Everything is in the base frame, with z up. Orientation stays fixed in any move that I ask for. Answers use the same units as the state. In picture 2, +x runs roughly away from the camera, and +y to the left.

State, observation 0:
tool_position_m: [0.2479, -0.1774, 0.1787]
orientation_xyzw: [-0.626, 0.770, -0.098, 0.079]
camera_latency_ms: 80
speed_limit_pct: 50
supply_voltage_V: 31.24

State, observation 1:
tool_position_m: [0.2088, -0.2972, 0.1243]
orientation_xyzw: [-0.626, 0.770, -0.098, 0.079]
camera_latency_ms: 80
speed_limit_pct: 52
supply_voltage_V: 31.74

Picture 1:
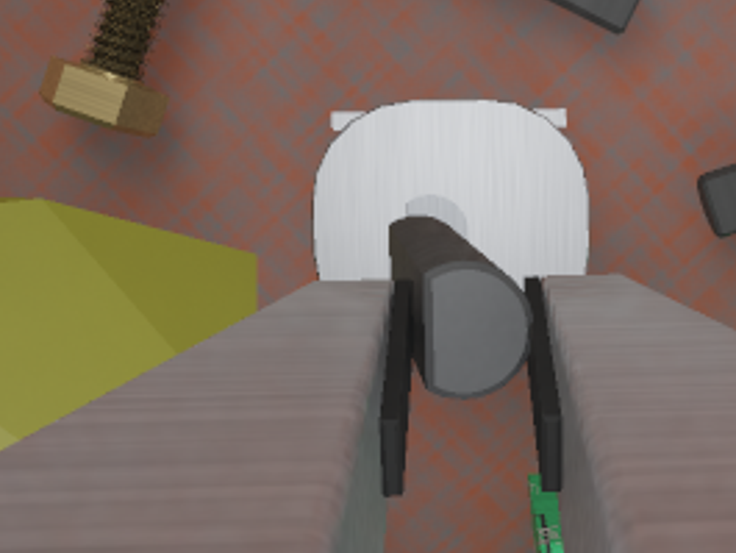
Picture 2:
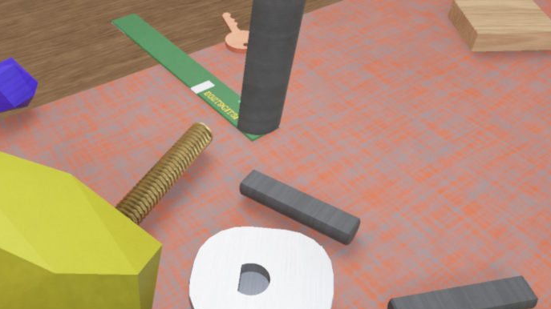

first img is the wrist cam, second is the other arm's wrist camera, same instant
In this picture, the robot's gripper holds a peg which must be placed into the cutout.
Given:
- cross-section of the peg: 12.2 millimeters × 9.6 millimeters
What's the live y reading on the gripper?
-0.2972
